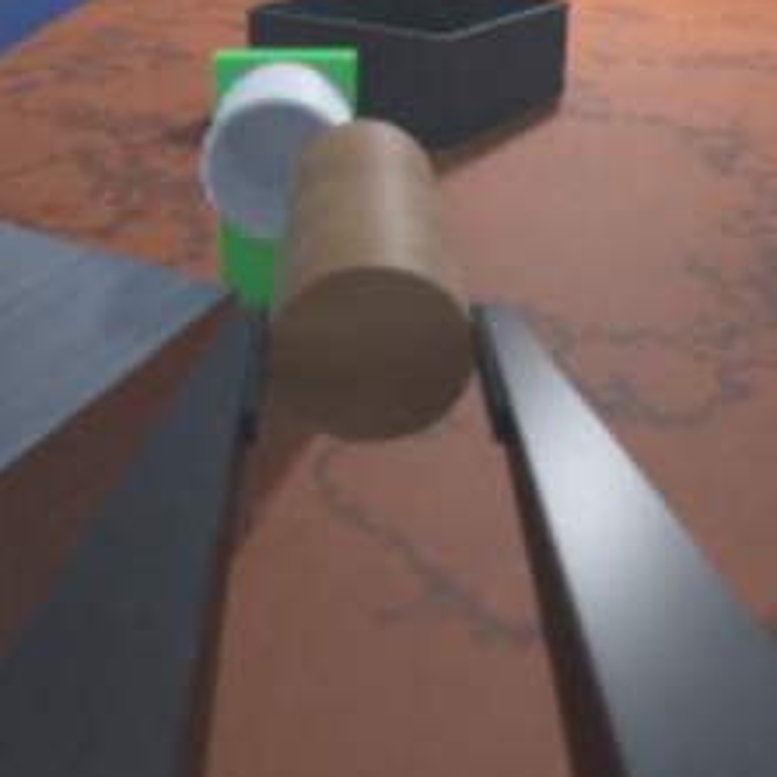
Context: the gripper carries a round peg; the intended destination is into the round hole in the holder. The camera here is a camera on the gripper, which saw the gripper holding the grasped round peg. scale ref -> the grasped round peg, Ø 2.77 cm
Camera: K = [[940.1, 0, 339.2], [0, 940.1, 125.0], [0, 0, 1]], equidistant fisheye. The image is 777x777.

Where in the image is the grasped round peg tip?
x=361, y=188

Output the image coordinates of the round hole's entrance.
x=276, y=171

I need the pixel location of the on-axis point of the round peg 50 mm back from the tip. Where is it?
x=369, y=315

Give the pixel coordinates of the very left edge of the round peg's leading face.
x=289, y=184

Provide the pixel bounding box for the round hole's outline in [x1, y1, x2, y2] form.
[207, 105, 344, 233]

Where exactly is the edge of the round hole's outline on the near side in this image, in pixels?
x=279, y=104

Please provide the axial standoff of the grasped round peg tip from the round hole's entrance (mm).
11.2 mm

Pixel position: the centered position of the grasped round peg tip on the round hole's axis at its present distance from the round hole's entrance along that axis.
x=272, y=191

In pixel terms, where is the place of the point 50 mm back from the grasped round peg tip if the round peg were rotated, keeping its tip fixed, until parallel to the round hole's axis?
x=369, y=315

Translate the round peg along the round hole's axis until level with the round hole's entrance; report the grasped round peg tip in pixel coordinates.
x=360, y=168

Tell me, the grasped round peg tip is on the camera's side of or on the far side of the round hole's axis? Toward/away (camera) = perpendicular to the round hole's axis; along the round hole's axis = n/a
camera's side

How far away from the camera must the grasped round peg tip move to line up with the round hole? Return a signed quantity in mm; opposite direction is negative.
1.7

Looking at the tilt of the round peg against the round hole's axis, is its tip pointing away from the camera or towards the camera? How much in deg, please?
0 degrees
